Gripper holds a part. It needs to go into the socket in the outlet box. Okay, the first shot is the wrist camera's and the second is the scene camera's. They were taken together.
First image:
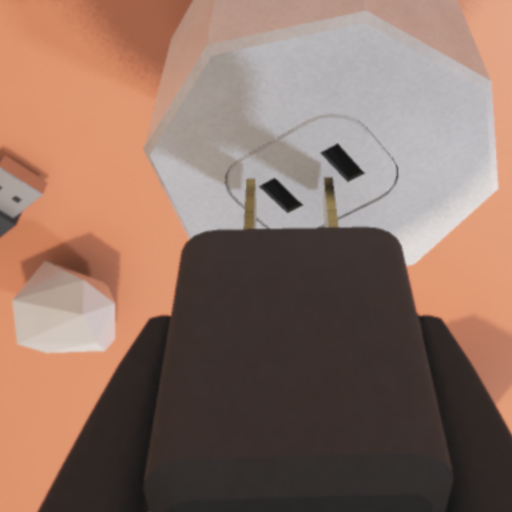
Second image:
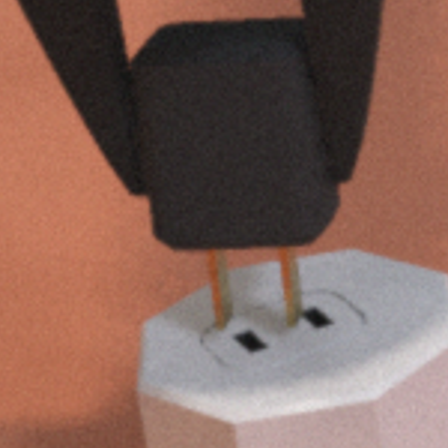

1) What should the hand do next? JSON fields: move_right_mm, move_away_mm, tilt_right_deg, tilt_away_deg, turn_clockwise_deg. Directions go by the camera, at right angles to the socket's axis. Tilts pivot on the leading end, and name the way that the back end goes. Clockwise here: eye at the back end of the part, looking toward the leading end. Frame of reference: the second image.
{"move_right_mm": 3.7, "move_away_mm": -0.3, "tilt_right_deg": -2, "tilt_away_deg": -4, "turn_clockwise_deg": -36}
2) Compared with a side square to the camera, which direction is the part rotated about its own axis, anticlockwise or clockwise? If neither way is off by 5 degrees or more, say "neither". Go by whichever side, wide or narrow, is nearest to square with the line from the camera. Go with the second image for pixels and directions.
clockwise
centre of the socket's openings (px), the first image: (311, 179)
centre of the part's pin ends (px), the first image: (289, 191)
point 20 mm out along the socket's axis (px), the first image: (315, 274)
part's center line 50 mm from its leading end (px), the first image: (298, 497)
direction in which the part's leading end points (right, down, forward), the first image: [-0.03, -0.57, 0.82]
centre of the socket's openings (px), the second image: (283, 329)
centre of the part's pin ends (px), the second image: (260, 323)
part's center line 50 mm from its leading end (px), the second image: (227, 51)
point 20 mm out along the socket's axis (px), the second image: (266, 227)
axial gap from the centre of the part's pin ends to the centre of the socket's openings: 1.9 mm
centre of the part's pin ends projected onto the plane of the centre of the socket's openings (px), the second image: (262, 332)
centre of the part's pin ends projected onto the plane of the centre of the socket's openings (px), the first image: (289, 183)
